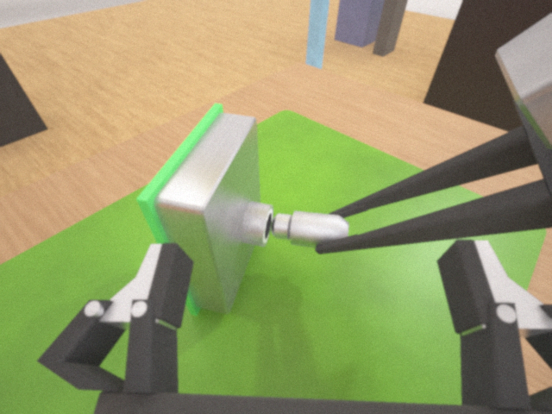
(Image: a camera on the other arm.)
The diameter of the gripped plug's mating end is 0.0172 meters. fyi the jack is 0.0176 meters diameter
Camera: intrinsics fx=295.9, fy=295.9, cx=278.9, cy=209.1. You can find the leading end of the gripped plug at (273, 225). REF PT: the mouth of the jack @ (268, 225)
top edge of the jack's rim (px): (270, 212)
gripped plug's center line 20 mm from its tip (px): (302, 228)
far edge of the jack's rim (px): (270, 226)
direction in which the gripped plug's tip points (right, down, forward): [-0.97, -0.10, 0.22]
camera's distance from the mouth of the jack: 19.2 cm
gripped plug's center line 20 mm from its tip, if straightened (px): (302, 231)
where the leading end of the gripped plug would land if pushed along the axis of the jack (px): (271, 225)
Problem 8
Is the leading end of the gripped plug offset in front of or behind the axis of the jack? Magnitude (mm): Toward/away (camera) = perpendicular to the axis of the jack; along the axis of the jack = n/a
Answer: Can't tell exactly from this view: somewhere between 5.0 mm behind and 21.0 mm behind. I'd look again from closer, or from another side.
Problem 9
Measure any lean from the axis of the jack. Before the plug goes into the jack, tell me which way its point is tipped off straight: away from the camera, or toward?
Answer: Away
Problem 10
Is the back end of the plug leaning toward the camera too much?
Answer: Yes
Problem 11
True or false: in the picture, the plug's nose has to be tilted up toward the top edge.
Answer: True
